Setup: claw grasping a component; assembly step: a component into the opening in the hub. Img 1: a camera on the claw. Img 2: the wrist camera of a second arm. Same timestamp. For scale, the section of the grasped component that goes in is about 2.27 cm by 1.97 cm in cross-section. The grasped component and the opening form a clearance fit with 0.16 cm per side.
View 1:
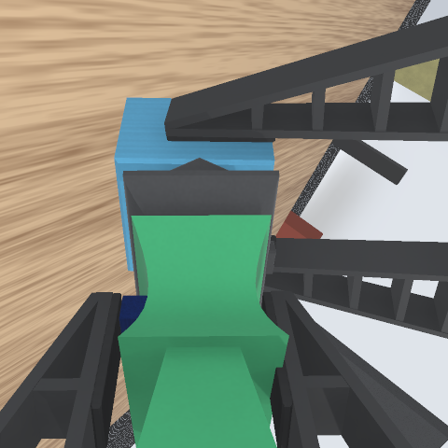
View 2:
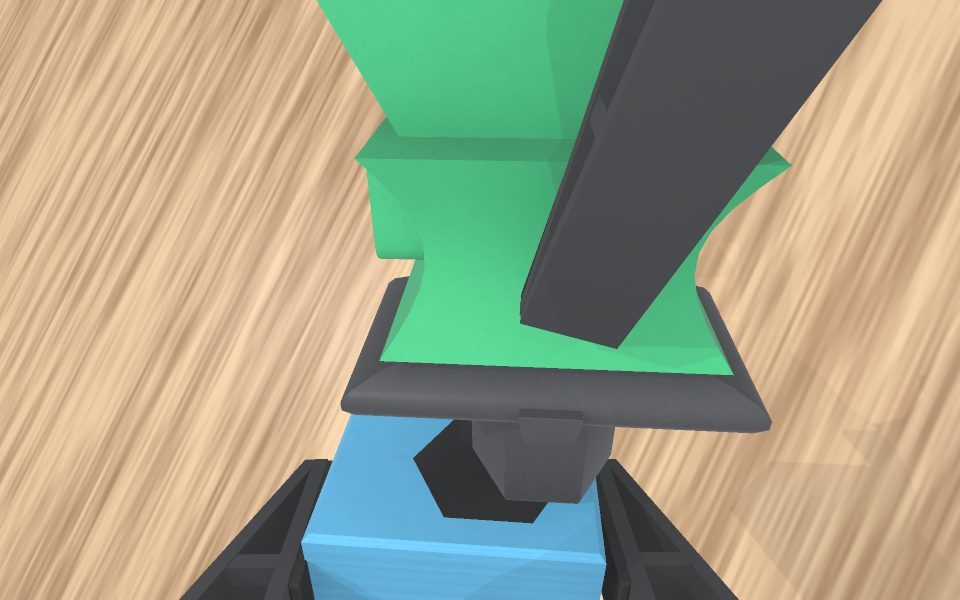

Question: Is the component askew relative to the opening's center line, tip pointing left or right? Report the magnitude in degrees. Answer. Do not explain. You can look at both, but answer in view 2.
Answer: right, 1 degree

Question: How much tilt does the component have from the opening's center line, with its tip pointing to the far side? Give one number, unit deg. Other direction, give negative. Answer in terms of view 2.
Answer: 2

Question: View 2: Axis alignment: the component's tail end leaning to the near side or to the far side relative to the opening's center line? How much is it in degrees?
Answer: near side, 2 degrees

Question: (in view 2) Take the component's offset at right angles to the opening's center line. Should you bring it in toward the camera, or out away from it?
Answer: In toward the camera

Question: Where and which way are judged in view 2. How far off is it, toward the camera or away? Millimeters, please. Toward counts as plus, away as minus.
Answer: -2.0 mm
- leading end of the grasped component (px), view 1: (199,189)
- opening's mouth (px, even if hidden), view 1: (205,210)
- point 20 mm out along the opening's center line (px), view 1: (204,270)
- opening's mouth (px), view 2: (492,463)
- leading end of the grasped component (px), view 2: (540,455)
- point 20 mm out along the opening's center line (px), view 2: (495,364)
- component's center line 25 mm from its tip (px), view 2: (548,332)
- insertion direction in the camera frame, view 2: [-0.01, 0.86, 0.51]
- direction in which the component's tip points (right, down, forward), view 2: [0.01, 0.85, 0.53]
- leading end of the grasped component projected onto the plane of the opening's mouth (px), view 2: (540,458)
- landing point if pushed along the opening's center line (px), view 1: (199,188)

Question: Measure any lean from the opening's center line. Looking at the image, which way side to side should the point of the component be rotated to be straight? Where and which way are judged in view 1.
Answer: Right

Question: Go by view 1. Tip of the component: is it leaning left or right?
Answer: Left.
